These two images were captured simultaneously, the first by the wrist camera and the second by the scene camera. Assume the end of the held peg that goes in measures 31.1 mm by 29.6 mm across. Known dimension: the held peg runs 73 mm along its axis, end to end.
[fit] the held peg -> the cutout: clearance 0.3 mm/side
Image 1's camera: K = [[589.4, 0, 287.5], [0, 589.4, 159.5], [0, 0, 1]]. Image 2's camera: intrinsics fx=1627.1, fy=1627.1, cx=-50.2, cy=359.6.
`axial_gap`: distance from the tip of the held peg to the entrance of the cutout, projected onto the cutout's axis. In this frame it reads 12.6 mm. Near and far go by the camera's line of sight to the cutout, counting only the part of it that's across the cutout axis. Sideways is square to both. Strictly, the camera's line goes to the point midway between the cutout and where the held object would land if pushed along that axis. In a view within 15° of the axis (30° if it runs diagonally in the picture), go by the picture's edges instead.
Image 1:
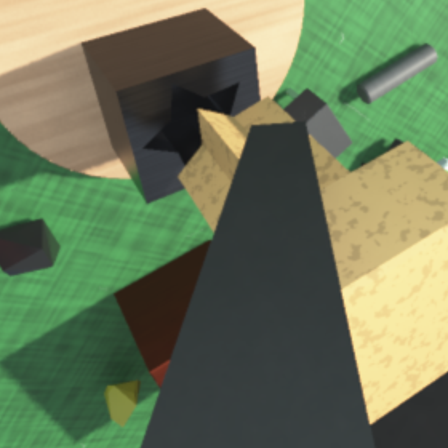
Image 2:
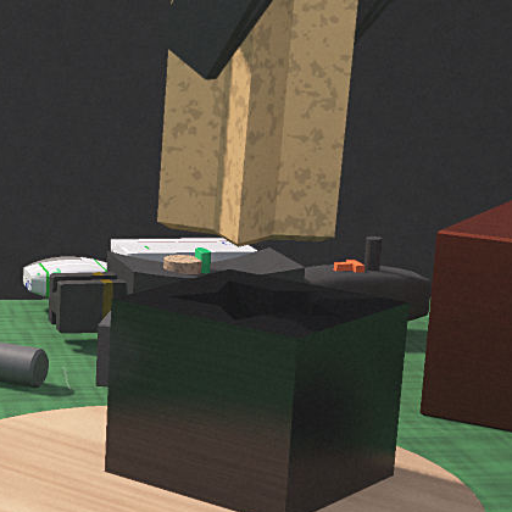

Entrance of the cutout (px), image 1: [199, 127]
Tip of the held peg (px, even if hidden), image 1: [231, 145]
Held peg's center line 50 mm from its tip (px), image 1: [330, 262]
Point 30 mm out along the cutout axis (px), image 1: [249, 185]
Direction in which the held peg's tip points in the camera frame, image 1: [-0.47, -0.49, 0.73]
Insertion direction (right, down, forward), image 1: [-0.51, -0.50, 0.70]
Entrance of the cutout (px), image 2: [260, 300]
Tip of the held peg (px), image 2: [247, 229]
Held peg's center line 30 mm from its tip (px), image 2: [261, 61]
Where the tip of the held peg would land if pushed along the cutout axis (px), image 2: [242, 297]
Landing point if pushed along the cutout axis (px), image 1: [212, 123]
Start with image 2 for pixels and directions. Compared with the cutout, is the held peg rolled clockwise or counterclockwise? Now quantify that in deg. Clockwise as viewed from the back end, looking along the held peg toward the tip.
Counterclockwise, 9.8°
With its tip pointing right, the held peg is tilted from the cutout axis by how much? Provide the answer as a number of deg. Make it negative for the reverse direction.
-1.1
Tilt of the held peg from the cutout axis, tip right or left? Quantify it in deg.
Left, 1.1°
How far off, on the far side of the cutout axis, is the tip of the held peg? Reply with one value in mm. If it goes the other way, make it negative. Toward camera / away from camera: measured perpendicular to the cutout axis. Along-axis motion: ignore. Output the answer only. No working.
2
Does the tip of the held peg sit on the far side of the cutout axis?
Yes
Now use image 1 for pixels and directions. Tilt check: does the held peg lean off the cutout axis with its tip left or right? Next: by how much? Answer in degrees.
Right, 1.4°
